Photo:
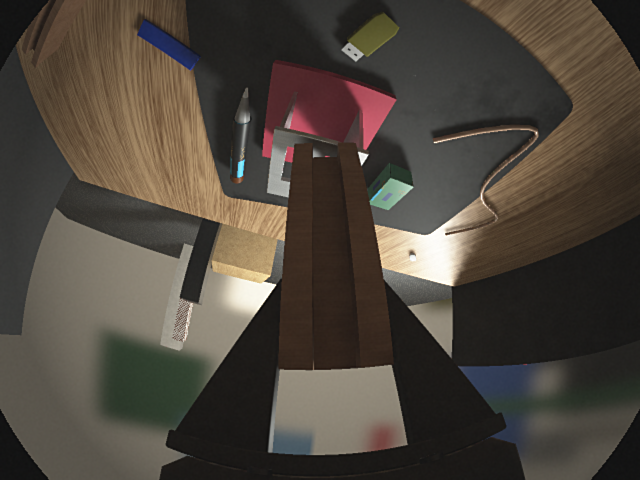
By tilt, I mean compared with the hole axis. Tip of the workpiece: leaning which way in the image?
Left
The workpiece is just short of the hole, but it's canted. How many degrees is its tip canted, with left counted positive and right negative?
+6°
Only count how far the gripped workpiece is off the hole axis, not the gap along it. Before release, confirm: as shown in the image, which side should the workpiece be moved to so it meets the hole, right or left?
Left
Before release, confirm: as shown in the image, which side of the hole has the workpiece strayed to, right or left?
Right
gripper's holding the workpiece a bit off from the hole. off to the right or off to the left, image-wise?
to the right
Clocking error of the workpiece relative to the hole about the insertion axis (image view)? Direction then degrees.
CCW 16 deg
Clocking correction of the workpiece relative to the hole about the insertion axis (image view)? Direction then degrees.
CW 16 deg
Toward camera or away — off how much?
14.9 mm toward the camera.
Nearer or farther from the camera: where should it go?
farther
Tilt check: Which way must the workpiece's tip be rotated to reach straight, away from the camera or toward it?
The tip must be rotated 9° toward the camera.
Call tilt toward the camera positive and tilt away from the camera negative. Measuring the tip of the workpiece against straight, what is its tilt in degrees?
-9°
